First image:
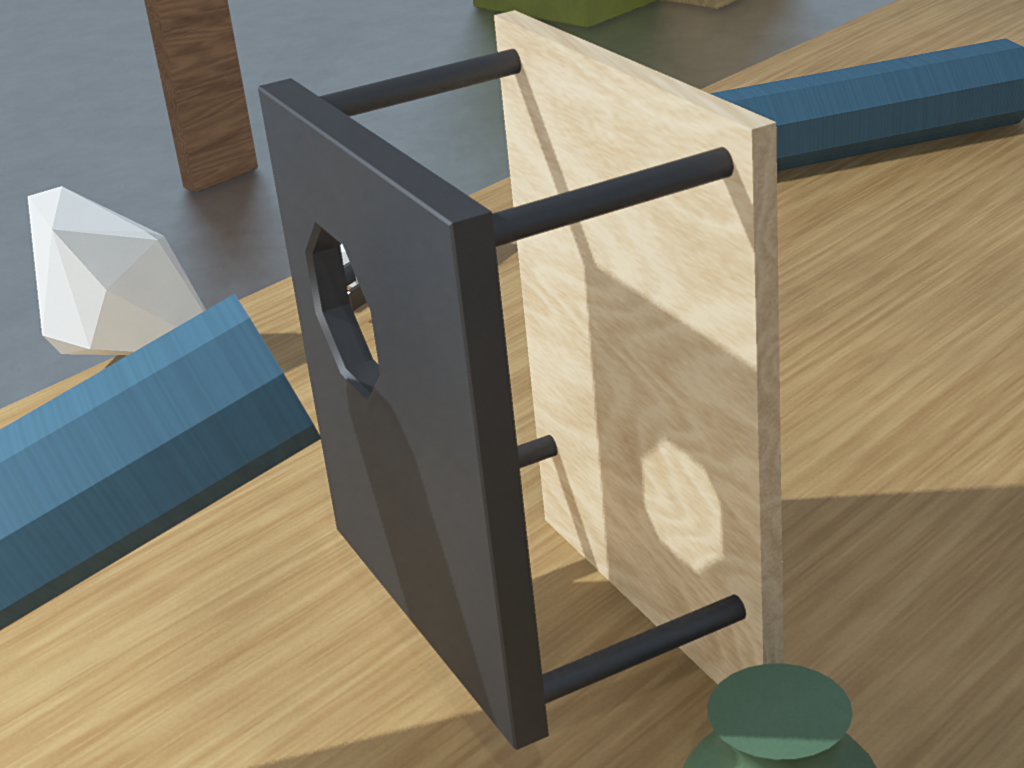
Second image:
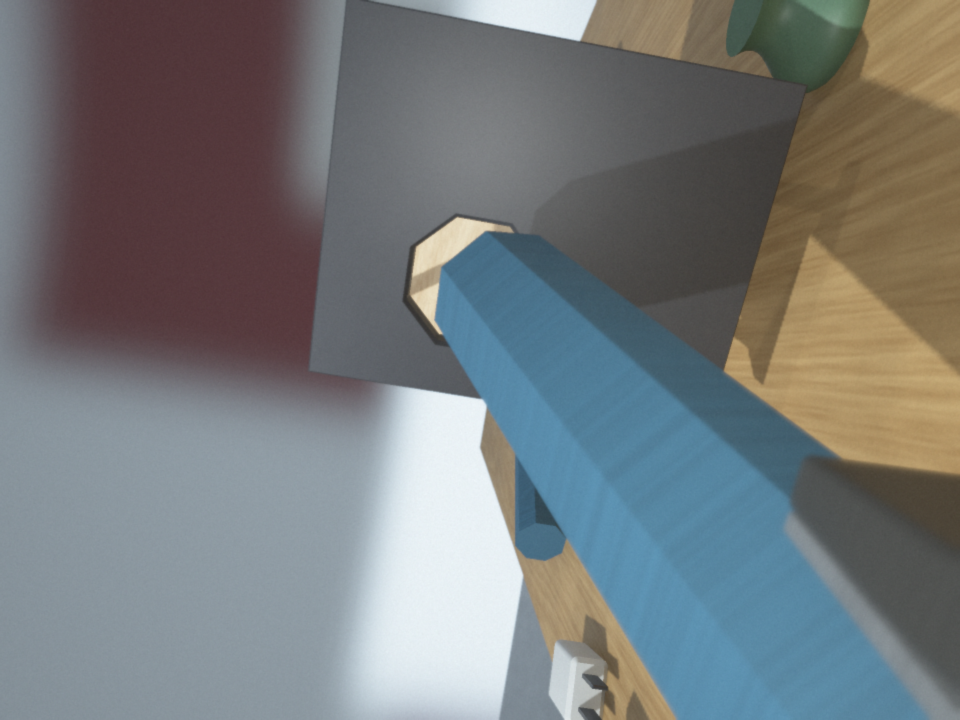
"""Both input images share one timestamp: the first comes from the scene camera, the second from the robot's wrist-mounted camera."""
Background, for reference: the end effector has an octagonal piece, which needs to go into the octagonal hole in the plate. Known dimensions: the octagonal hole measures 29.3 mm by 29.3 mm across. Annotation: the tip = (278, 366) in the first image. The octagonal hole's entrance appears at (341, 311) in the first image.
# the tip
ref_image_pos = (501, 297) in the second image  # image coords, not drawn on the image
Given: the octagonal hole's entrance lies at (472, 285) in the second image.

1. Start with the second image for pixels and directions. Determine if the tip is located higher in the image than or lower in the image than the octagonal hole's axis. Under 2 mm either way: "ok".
ok
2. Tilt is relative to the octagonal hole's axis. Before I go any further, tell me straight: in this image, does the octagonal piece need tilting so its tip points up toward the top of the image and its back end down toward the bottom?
No
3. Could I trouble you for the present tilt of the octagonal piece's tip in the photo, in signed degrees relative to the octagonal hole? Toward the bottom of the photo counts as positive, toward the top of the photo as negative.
-8°
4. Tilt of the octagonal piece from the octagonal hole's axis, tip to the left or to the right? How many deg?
16° left
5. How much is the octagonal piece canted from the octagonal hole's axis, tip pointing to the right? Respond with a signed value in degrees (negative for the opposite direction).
-16
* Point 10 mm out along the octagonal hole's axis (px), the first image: (290, 327)
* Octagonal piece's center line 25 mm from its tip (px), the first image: (156, 438)
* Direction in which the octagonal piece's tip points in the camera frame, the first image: [0.85, -0.51, 0.13]
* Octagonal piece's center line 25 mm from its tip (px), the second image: (543, 343)
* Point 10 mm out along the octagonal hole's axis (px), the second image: (472, 294)
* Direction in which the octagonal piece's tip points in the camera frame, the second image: [-0.28, -0.42, 0.86]
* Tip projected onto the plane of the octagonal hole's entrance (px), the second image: (500, 284)
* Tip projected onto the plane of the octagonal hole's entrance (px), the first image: (349, 344)
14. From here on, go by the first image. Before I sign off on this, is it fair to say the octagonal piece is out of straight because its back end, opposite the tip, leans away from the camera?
Yes
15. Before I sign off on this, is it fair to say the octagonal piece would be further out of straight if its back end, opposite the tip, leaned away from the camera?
Yes
